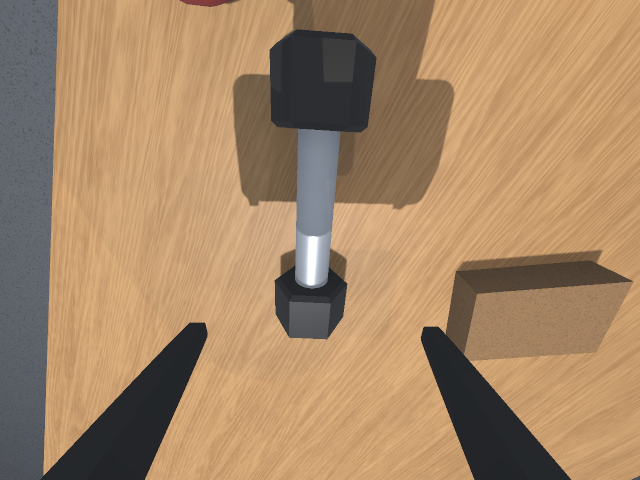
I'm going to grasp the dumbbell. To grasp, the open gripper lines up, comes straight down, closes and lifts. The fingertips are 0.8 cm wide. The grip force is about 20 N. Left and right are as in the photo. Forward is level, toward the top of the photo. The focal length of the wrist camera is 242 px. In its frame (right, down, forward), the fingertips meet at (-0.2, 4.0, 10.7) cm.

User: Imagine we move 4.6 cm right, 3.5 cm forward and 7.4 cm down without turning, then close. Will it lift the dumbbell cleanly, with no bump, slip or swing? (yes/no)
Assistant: no

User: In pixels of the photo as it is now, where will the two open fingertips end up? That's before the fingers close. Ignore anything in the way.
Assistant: (313, 202) and (457, 206)

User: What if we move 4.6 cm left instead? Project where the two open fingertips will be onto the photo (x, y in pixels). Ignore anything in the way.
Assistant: (101, 328) and (317, 332)

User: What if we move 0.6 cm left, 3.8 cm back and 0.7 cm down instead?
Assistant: (215, 373) and (393, 375)

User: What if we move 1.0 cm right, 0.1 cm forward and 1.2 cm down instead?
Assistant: (236, 307) and (432, 311)
